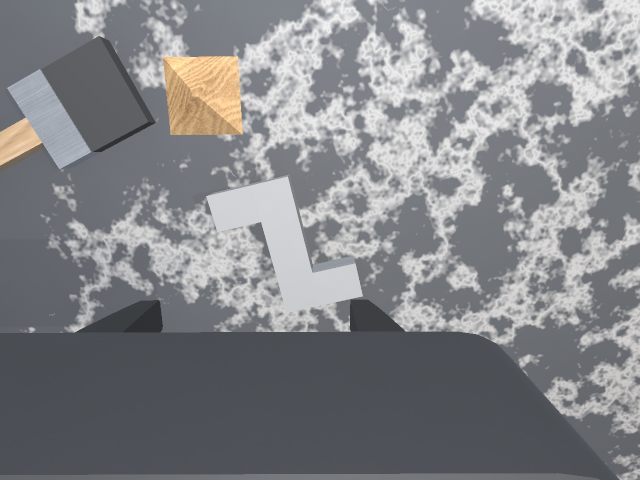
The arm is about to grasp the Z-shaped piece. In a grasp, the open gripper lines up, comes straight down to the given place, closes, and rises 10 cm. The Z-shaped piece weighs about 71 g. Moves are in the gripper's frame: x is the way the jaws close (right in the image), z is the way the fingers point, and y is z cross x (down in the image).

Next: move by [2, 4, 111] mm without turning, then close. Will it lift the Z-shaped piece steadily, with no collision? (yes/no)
no

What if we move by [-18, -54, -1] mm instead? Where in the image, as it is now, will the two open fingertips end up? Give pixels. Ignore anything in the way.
[93, 175] and [301, 174]

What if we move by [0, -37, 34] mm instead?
[183, 207] and [345, 206]
